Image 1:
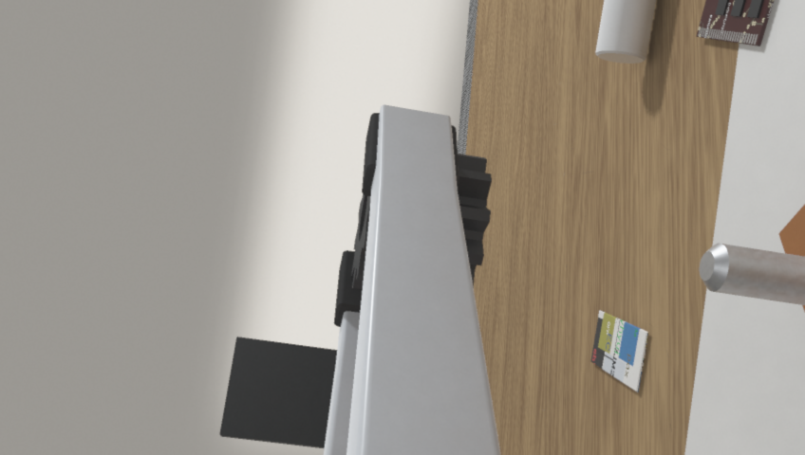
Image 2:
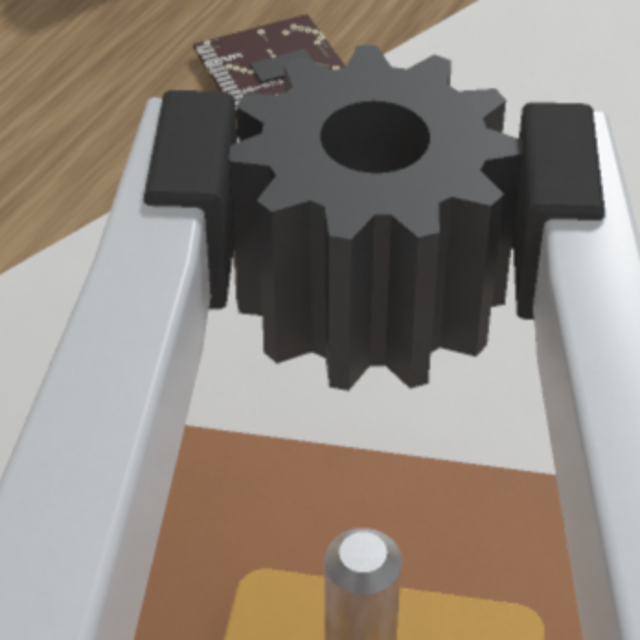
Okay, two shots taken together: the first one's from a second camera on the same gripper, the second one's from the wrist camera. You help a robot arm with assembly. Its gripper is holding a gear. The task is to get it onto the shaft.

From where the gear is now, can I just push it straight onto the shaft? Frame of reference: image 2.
Yes. It's lined up and straight, so slide it straight on.
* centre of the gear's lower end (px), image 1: (471, 230)
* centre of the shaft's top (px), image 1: (706, 266)
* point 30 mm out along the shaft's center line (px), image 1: (568, 244)
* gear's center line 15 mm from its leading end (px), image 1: (398, 219)
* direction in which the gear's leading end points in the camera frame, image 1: [0.98, 0.15, 0.12]
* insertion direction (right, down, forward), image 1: [0.98, 0.15, 0.12]
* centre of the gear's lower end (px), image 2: (370, 288)
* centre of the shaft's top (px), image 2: (363, 552)
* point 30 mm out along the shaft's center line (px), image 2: (367, 405)
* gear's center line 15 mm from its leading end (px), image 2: (373, 187)
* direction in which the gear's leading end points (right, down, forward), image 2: [-0.03, 0.73, 0.69]
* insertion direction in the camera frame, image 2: [-0.03, 0.73, 0.68]
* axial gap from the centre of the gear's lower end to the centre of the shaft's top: 50.3 mm
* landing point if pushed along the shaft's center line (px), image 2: (363, 552)
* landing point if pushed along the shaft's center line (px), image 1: (707, 266)
